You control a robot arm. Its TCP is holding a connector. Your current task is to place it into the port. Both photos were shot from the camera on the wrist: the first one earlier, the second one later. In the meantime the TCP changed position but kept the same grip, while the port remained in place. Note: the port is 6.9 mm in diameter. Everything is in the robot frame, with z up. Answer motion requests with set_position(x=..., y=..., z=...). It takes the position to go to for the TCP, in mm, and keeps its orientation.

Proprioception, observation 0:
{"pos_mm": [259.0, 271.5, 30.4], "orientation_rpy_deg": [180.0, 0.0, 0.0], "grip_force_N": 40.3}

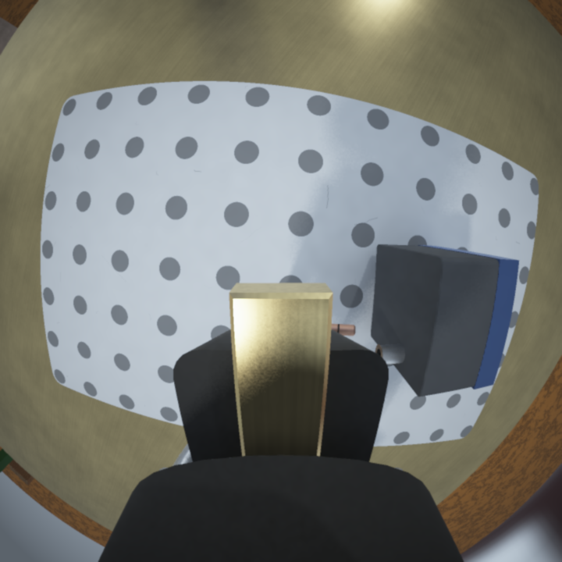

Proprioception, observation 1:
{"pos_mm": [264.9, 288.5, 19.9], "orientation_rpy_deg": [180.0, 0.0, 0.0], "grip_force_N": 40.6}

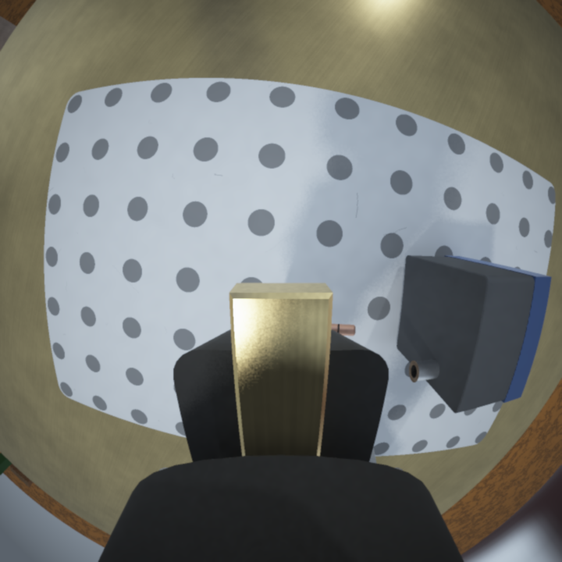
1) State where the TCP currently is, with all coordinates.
[264.9, 288.5, 19.9]

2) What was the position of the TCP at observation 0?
[259.0, 271.5, 30.4]
